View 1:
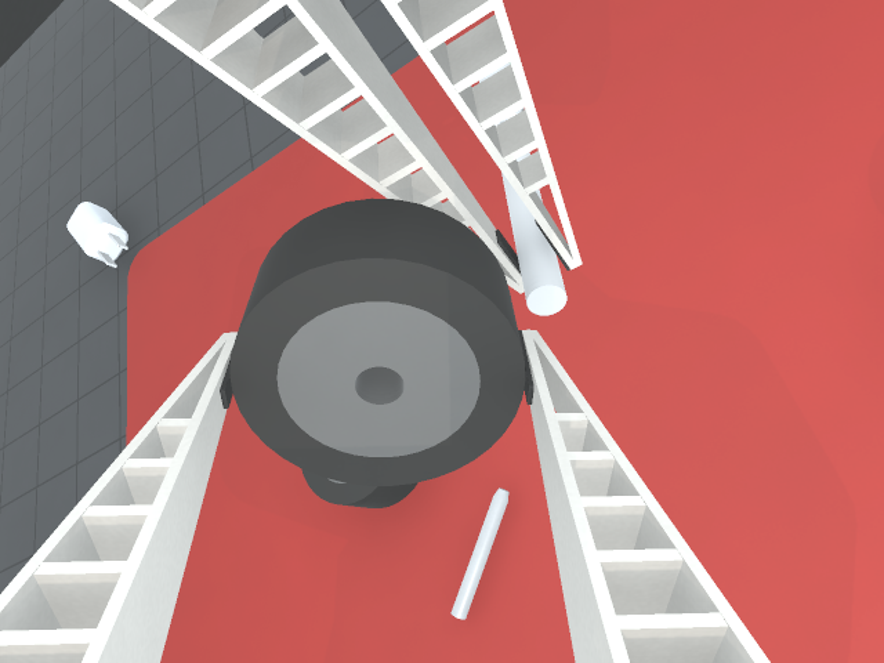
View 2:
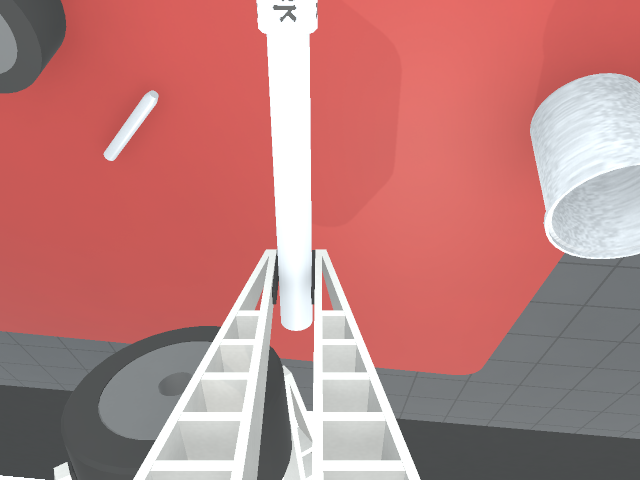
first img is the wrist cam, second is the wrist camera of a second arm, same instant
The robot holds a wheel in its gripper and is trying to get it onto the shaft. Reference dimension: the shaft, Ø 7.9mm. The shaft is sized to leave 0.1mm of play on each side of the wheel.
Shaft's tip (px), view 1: x=546, y=300
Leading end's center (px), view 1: x=383, y=314
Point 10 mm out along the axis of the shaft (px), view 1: x=554, y=336
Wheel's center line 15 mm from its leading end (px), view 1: x=380, y=363
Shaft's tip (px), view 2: x=296, y=320
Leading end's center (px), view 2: x=176, y=383
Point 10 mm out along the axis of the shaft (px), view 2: x=297, y=350
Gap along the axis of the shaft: 3.8 mm
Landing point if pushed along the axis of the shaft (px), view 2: x=173, y=371
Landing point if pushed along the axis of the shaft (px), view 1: x=383, y=301
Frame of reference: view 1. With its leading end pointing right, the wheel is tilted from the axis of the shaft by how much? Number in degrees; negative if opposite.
-1
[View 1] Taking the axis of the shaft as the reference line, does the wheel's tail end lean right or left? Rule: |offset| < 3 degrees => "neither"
neither
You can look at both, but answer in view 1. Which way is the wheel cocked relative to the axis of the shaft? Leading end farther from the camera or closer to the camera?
Farther
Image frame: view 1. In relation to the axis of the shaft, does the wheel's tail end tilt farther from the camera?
No
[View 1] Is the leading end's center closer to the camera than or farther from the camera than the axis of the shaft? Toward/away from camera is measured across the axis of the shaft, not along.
Closer
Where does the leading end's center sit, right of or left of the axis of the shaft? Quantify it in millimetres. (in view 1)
31.7 mm left
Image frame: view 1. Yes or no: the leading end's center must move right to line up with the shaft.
Yes
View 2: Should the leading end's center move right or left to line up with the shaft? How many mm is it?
29.7 mm right
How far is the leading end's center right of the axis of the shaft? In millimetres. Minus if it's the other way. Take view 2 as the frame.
-29.7
